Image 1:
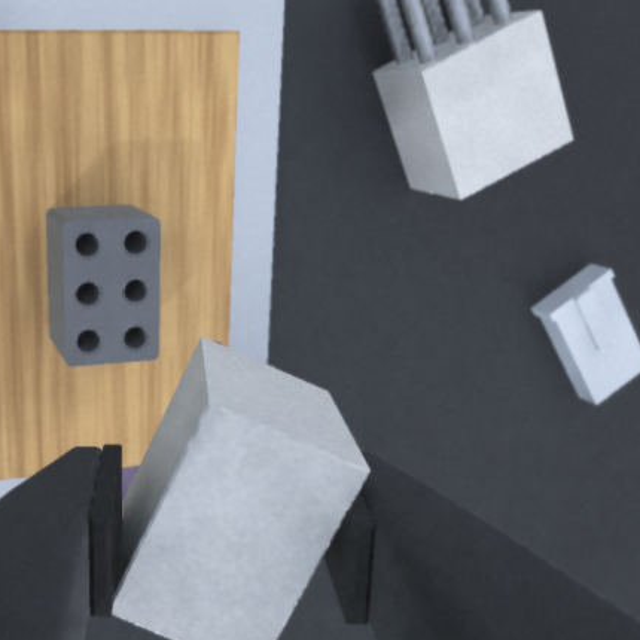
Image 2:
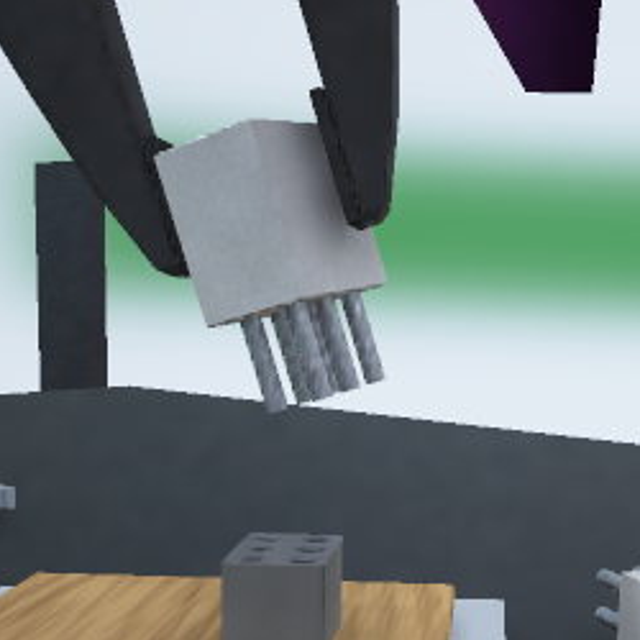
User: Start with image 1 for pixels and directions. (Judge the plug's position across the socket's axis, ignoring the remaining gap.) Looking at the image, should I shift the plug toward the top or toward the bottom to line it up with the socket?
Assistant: Shift it toward the top of the image.

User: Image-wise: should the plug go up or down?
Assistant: Up

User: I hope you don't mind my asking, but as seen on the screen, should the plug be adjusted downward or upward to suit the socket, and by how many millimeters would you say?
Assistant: Upward, 12 mm

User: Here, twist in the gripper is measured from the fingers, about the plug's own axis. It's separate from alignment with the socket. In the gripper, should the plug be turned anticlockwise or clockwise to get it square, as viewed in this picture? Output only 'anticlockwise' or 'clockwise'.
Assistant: anticlockwise

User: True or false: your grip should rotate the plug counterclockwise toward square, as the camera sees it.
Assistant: True

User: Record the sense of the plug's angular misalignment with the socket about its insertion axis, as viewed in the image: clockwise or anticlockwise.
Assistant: clockwise

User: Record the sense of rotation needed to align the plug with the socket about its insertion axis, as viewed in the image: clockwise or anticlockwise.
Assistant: anticlockwise

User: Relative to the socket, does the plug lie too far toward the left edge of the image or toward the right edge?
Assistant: It lies too far toward the right edge.

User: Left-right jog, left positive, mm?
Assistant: 8 mm

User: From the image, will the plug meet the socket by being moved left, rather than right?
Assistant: Yes

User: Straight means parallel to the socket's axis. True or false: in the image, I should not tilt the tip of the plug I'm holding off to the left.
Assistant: False

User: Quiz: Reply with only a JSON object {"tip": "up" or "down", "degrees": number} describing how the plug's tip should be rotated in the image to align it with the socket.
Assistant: {"tip": "up", "degrees": 1.8}

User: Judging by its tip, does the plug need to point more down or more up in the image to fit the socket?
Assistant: up
